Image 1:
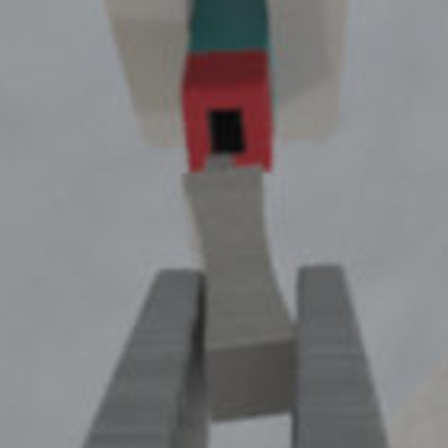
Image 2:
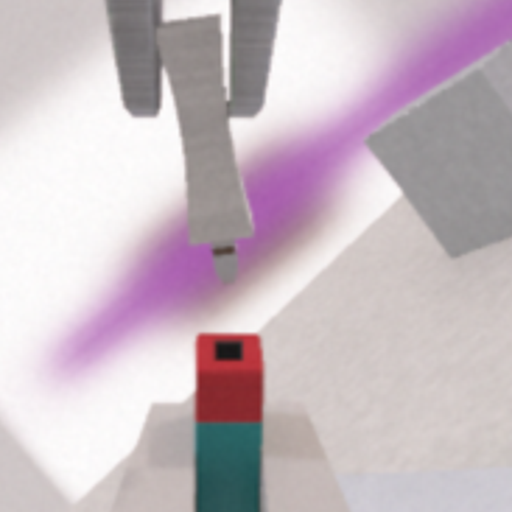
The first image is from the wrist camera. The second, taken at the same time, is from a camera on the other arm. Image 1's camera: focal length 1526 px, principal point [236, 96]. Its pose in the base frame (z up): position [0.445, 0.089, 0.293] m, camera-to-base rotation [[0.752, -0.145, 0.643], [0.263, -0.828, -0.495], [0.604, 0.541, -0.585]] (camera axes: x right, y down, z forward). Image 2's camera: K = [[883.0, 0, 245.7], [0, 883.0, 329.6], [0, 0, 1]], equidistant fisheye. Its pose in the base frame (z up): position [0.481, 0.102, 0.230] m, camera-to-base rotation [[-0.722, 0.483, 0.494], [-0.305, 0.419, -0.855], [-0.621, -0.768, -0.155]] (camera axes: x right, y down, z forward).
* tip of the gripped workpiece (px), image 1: [218, 165]
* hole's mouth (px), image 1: [226, 132]
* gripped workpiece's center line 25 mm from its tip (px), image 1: [251, 357]
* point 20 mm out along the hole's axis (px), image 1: [212, 264]
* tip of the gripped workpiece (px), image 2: [229, 280]
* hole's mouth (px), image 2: [228, 350]
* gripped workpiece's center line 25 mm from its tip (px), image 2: [192, 45]
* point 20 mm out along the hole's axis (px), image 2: [230, 180]
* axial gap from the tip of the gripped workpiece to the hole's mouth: 9.8 mm
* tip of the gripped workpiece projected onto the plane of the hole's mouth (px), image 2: [228, 362]
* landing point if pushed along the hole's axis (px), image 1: [225, 106]
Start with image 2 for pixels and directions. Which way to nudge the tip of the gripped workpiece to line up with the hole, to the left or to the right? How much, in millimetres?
0.0 mm
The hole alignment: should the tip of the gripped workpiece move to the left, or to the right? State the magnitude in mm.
0.0 mm
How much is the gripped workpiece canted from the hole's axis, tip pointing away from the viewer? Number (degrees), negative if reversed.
0
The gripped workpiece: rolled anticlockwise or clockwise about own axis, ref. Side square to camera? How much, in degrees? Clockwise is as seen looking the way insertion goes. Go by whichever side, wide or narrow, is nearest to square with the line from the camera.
Hard to tell from this view: somewhere between 21° clockwise and 13° anticlockwise. I'd look again from closer, or from another side.
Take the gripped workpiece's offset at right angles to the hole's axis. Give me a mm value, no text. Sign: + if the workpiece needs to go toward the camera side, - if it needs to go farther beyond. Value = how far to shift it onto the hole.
-2.8
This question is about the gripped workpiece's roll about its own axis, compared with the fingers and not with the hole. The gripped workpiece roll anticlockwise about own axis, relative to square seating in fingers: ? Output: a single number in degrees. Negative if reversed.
0
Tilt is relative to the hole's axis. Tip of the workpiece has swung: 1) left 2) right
2
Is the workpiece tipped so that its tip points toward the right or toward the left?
Its tip points toward the right.
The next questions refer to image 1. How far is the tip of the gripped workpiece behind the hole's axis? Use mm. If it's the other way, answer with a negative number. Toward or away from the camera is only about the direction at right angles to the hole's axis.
-2.7
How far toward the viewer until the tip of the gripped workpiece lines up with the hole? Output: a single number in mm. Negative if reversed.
-2.7
